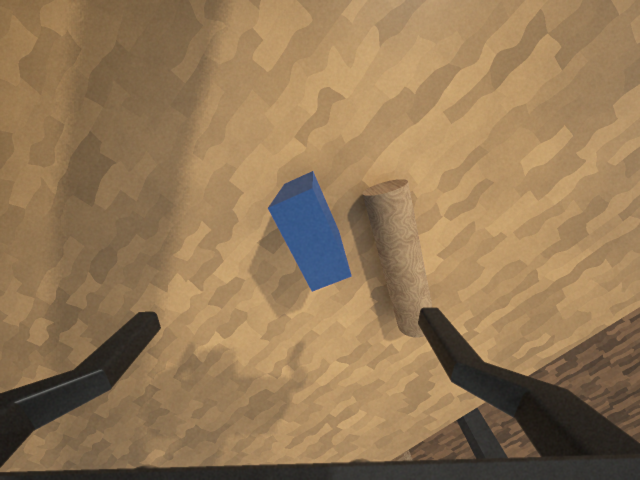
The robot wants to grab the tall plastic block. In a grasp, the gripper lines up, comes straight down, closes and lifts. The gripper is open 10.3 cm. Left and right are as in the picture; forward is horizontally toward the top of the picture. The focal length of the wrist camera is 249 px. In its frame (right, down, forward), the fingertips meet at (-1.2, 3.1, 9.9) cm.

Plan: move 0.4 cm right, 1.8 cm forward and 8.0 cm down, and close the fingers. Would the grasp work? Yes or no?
Yes
